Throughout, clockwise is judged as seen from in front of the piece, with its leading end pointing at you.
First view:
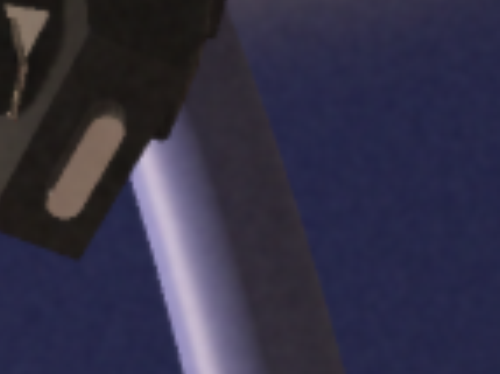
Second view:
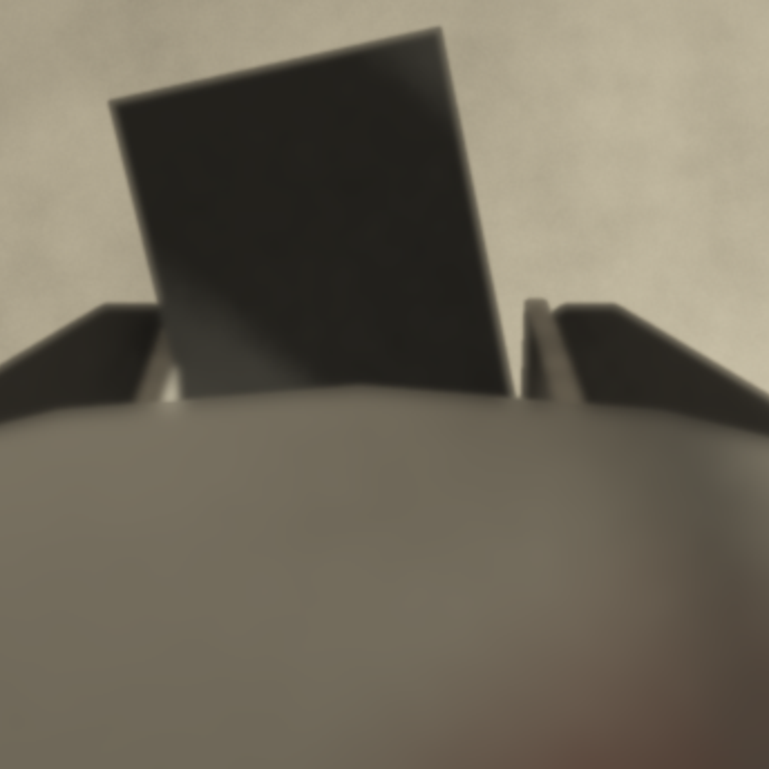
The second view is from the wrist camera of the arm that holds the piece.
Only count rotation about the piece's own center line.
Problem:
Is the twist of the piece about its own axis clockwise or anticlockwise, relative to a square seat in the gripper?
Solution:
Clockwise

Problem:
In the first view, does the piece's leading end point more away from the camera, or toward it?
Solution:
Toward
